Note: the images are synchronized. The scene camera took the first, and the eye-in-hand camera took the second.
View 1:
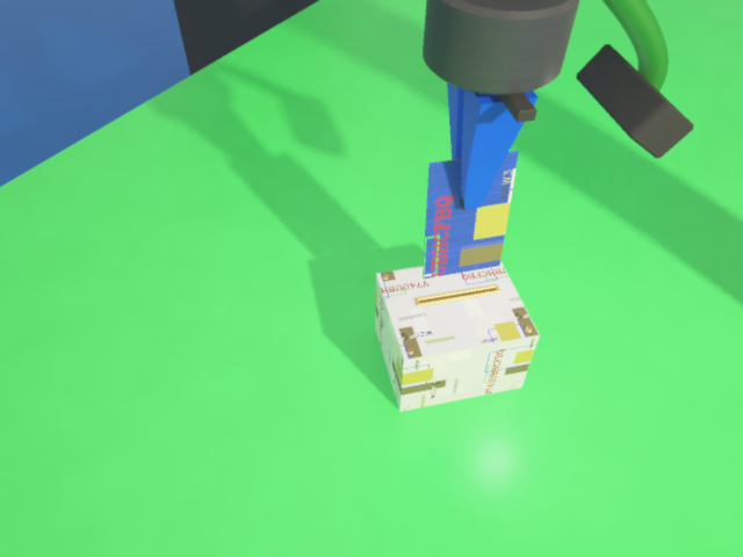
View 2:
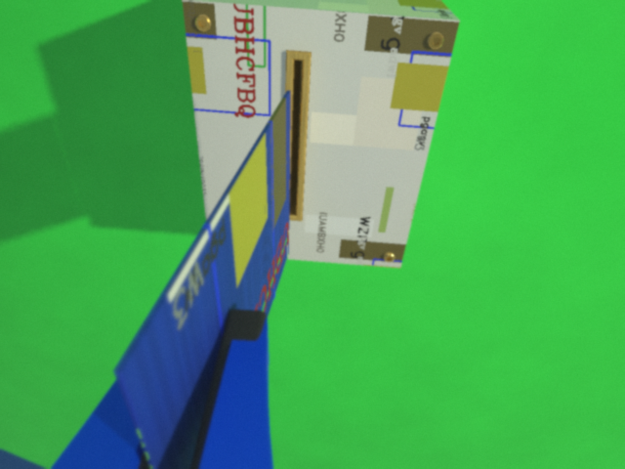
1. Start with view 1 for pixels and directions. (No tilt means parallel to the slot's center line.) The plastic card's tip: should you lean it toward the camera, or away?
away
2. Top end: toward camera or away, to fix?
toward
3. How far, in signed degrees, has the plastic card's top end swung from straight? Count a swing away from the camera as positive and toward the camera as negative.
+6°
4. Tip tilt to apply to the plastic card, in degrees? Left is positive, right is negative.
+2°
